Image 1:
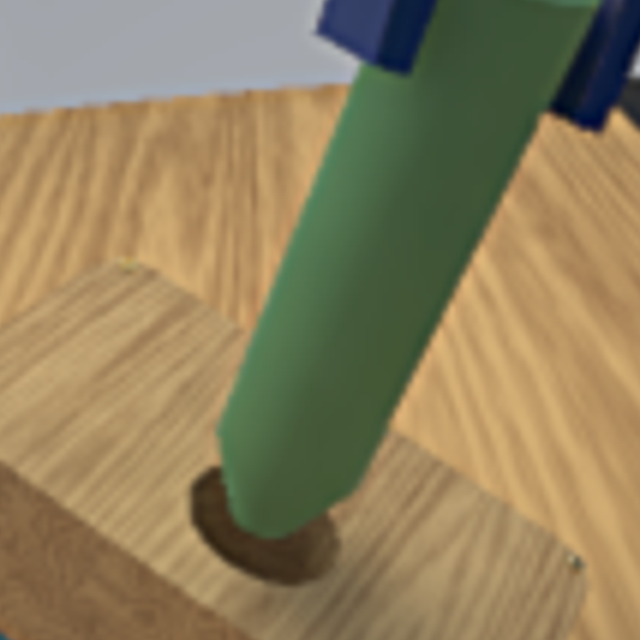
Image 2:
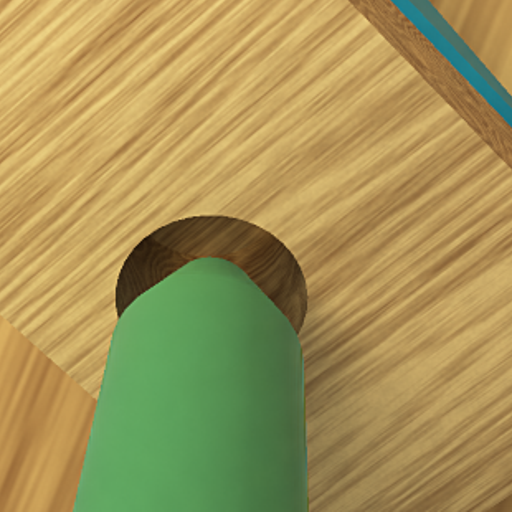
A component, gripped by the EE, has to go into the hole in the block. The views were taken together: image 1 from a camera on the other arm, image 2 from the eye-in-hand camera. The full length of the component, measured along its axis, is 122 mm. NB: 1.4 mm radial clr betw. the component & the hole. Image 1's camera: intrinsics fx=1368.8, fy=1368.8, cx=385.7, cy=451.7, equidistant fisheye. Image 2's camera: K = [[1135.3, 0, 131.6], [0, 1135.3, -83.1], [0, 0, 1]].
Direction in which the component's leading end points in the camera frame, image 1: [-0.35, 0.70, 0.62]
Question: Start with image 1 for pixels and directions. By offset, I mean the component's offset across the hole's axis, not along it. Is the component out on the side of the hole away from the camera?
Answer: Yes
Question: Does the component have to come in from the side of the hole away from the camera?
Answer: Yes
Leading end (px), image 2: x=212, y=293
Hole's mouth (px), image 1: x=264, y=521
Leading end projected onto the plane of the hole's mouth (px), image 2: x=212, y=290
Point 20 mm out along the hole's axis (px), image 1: x=304, y=451
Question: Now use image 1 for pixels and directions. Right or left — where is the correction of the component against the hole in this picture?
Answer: Right
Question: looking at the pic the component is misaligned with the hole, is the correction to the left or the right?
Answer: to the right
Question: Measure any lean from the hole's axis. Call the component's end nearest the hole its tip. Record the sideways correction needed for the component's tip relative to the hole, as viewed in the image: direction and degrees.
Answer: Left, 4°
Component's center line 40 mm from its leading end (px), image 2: x=195, y=469
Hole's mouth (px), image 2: x=211, y=300
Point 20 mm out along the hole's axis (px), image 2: x=214, y=380
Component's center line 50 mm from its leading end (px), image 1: x=349, y=318
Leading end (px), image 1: x=264, y=512
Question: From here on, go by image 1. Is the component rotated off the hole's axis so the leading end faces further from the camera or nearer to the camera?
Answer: Further
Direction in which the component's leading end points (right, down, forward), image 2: [0.12, -0.27, 0.95]
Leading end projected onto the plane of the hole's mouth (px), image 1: x=262, y=514
